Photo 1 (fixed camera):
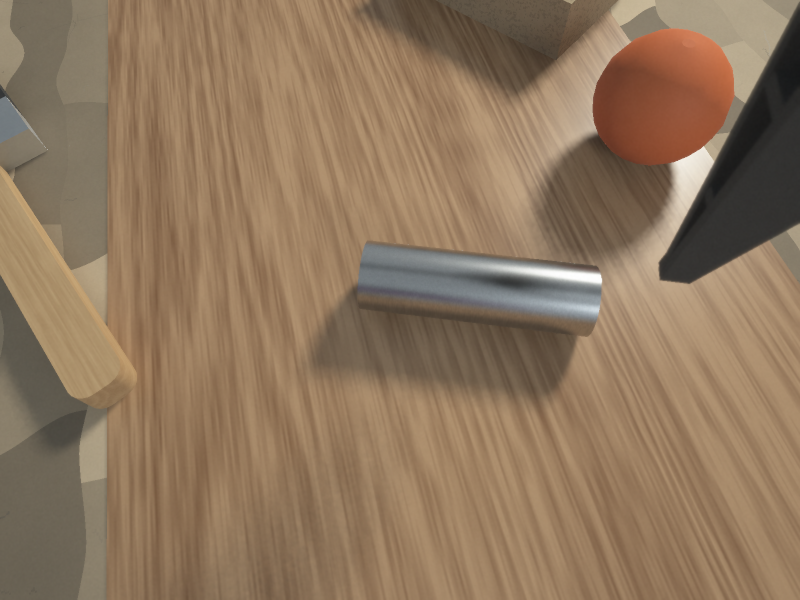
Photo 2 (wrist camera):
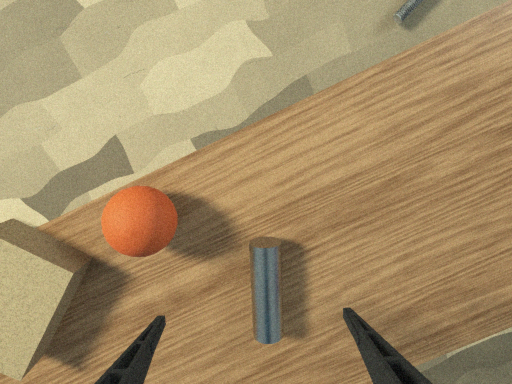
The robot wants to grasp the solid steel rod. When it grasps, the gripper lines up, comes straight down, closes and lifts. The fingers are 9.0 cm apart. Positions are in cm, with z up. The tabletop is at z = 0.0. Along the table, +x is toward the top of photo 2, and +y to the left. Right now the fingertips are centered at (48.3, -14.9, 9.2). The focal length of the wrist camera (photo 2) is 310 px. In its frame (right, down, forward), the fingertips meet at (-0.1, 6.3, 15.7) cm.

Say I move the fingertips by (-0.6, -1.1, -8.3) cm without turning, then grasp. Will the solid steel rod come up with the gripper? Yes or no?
Yes

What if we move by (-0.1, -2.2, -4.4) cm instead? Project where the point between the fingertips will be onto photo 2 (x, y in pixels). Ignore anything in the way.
(287, 276)

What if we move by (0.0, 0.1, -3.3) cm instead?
(251, 284)

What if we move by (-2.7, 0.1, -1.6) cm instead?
(252, 341)

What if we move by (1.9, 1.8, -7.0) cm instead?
(226, 234)

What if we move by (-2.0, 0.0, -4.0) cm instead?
(253, 307)

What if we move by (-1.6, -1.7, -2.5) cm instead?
(281, 314)

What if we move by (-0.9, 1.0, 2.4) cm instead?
(233, 368)

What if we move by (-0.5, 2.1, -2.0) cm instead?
(218, 303)
